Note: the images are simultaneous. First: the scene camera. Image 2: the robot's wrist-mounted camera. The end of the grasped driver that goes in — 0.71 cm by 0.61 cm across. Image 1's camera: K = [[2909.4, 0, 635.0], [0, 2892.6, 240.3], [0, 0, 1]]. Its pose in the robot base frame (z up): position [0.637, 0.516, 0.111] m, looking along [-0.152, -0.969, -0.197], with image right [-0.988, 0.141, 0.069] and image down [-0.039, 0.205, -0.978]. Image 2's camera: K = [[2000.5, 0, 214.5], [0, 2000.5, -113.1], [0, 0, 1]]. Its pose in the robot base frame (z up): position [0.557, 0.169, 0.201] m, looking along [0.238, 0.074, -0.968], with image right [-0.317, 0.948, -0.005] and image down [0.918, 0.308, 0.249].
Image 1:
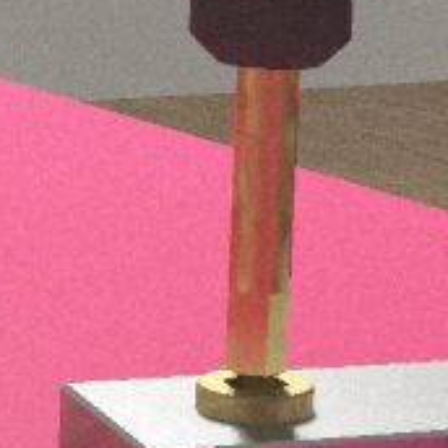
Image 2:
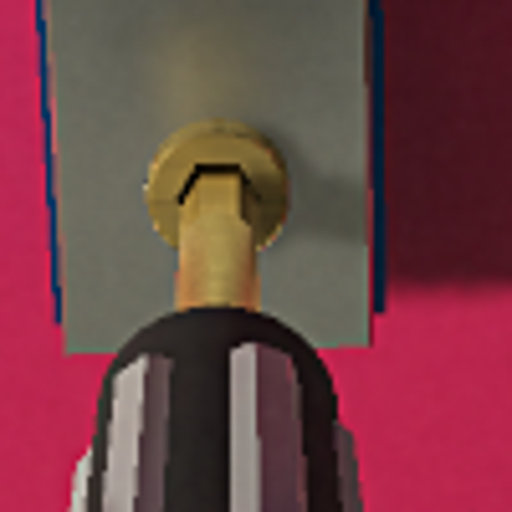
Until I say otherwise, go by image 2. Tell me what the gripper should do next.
It's lined up and straight, so push it straight in.
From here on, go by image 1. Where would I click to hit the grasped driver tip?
(255, 372)
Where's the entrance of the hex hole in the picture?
(255, 382)
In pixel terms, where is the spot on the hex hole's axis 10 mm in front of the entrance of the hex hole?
(259, 297)
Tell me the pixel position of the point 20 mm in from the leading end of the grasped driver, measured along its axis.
(263, 200)
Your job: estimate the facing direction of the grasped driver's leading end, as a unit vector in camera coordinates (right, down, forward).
[-0.07, 0.98, 0.20]
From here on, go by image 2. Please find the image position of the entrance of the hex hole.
(218, 198)
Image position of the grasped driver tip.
(219, 204)
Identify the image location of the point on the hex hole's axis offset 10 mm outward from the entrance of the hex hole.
(217, 243)
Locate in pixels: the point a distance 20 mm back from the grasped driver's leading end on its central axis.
(218, 301)
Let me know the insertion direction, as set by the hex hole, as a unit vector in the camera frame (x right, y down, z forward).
[0.01, -0.25, 0.97]
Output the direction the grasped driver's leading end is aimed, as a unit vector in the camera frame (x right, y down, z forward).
[0.01, -0.25, 0.97]
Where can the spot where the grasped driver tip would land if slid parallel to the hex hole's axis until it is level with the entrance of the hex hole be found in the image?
(219, 199)
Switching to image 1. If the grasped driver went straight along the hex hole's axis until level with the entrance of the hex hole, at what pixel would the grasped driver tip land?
(254, 382)
